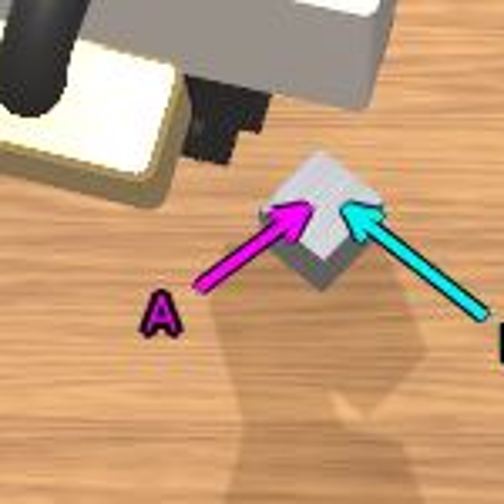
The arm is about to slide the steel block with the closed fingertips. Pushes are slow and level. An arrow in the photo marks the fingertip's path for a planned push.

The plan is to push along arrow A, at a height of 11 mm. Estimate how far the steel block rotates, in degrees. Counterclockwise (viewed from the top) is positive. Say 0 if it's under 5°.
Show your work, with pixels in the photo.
The push goes from (201, 286) to (304, 209).
In the photo, it goes mostly right.
The center of mass is at (321, 221).
The push's line passes above the center of mass.
Pushing right, above the center of mass, turns it clockwise.
Answer: -49
